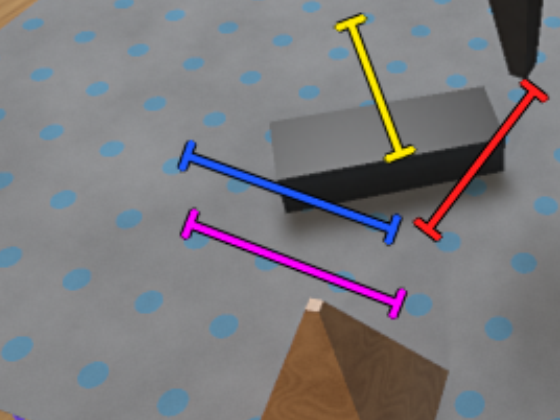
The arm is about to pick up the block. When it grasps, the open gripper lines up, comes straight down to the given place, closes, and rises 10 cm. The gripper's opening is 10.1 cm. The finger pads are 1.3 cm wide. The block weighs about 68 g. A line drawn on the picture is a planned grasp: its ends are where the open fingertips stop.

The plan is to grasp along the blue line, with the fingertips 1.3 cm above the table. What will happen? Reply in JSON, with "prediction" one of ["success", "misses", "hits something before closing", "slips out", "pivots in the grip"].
{"prediction": "slips out"}
